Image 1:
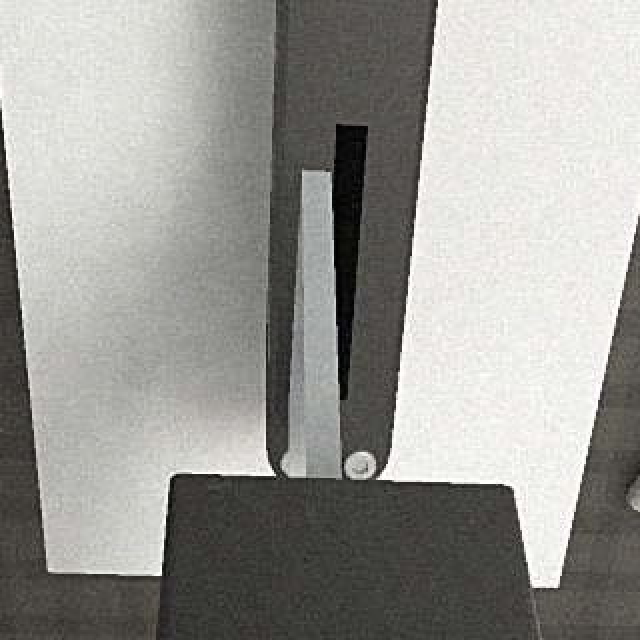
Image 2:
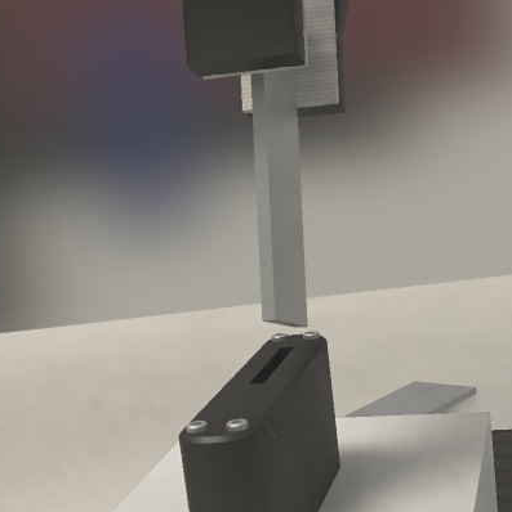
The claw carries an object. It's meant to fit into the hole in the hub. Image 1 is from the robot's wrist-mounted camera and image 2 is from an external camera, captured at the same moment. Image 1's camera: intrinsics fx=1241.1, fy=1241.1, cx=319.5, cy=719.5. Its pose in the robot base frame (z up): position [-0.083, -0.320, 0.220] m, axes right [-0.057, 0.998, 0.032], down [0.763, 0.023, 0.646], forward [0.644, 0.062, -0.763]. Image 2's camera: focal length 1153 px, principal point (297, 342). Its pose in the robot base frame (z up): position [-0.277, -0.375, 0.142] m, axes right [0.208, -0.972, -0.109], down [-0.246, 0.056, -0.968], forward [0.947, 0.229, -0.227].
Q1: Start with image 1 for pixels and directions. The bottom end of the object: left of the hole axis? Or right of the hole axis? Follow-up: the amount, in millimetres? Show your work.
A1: Tip at (307, 301), hole at (342, 272)
Gap along the axis ≈ 9.2 mm
Pushed straight in, it lands at (305, 270)
Its miss has a component of 36.0 px left
Scale that way ≈ 8.68 px/mm
Offset = 36.0 / 8.68 = 4.1 mm
Answer: left, 4.1 mm
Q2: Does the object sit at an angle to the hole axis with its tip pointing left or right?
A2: right
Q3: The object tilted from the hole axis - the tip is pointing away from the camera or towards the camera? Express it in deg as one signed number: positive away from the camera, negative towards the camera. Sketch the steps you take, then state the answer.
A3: If it were straight, the object would be seen about 22° from end-on
It's seen about 38° from end-on
Its back end leans 38 - 22 = 16° away from the camera, so its tip points towards the camera
Answer: -16
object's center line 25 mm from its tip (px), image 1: (310, 464)
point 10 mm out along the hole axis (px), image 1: (346, 306)
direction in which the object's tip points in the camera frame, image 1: [-0.02, -0.83, 0.56]
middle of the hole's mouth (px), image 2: (272, 364)
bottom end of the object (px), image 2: (286, 324)
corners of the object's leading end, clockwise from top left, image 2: (262, 321), (275, 320), (307, 327), (296, 327)
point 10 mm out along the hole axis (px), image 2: (267, 321)
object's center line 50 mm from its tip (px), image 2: (275, 106)
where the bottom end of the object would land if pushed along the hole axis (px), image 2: (290, 363)
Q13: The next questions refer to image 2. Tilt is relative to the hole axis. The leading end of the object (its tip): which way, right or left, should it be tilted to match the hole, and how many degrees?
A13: Right, 4°
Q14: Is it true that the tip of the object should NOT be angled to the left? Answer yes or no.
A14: yes
